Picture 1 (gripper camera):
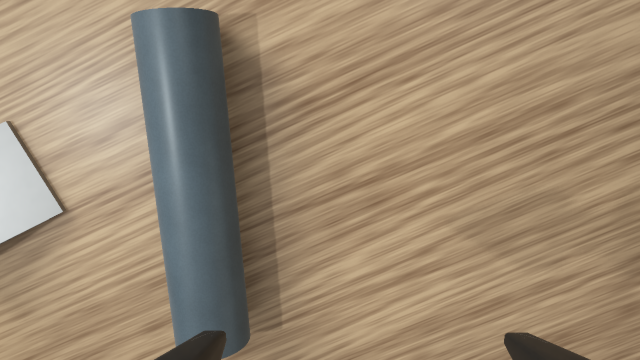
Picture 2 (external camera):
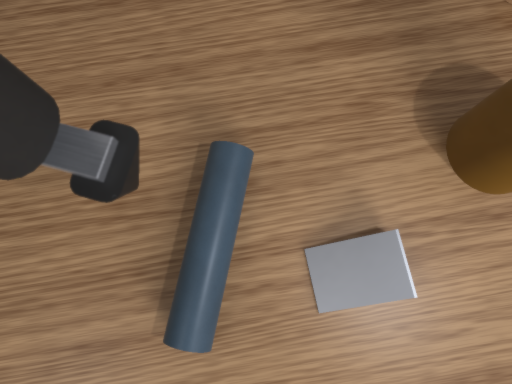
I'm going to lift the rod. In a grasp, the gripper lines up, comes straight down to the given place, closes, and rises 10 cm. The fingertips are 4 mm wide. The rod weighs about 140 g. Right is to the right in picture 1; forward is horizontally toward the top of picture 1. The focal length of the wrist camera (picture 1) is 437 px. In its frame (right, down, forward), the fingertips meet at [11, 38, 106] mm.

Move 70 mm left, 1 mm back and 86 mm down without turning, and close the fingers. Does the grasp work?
No
